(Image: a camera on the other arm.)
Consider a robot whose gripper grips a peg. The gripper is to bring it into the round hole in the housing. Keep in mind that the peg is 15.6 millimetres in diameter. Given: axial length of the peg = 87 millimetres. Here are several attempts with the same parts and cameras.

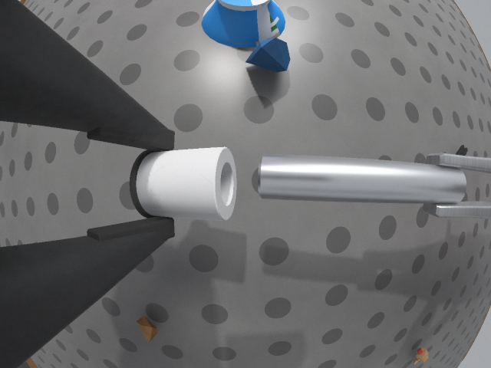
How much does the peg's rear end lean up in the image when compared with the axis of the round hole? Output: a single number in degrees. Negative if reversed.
-2
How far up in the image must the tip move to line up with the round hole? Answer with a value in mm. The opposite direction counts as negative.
-2.6
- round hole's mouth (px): [227, 183]

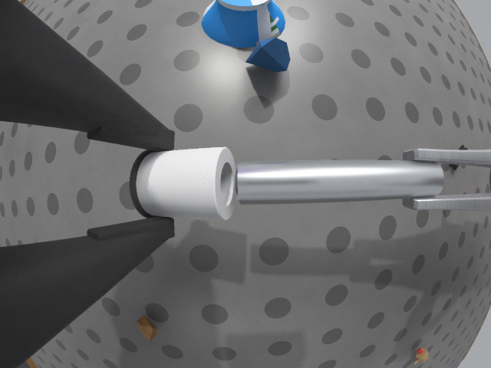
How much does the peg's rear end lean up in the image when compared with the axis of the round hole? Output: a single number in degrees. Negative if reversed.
1
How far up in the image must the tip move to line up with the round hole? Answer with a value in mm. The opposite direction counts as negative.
-0.2
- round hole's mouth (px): [227, 183]

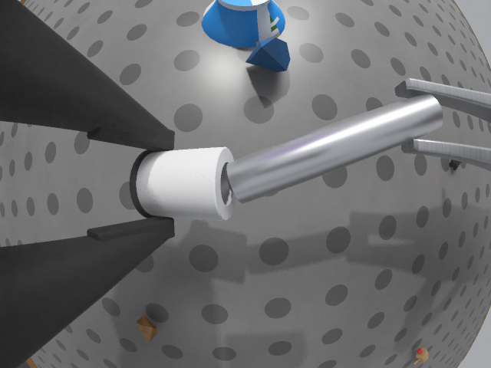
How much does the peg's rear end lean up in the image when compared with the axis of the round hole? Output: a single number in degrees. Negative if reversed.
20
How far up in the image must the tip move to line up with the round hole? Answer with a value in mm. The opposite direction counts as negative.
0.0
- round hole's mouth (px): [227, 183]

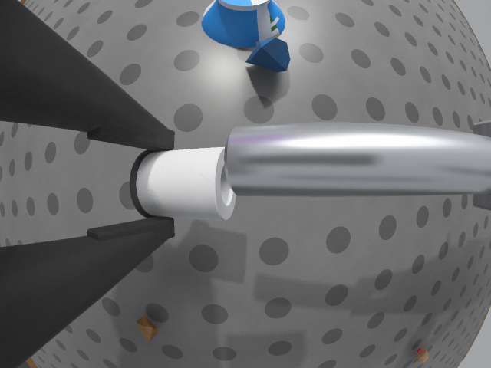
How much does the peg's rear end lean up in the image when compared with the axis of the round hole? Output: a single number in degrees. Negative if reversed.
0
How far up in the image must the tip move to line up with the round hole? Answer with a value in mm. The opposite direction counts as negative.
-6.3
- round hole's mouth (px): [227, 183]

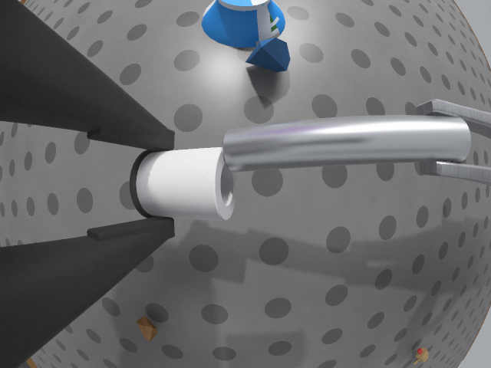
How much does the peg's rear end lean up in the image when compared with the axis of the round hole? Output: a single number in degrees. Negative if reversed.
3
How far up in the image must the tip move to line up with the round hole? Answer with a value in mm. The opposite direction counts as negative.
-11.9
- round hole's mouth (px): [227, 183]

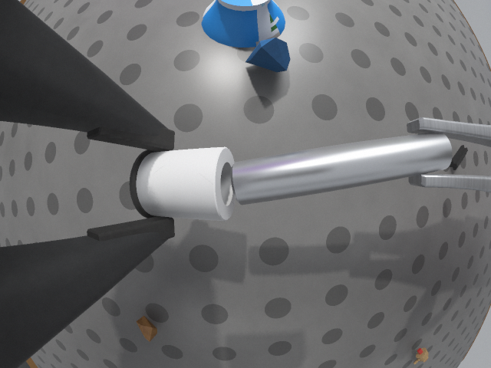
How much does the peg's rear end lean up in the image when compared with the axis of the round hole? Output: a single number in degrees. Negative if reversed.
9
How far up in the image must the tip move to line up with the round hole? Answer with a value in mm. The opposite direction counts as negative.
0.0
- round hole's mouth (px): [227, 183]

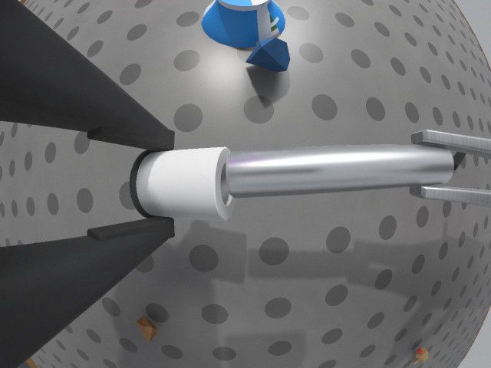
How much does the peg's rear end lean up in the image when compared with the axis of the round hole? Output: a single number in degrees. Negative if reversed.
3
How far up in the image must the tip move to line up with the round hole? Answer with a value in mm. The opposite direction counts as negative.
-3.1
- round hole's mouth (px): [227, 183]

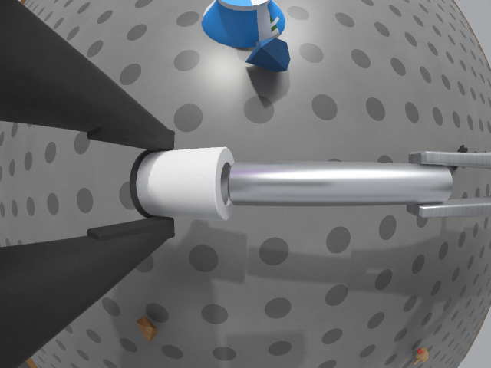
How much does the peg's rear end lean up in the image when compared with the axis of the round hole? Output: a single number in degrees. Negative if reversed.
0
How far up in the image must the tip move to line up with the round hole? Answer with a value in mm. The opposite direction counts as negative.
0.0
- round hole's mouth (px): [227, 183]
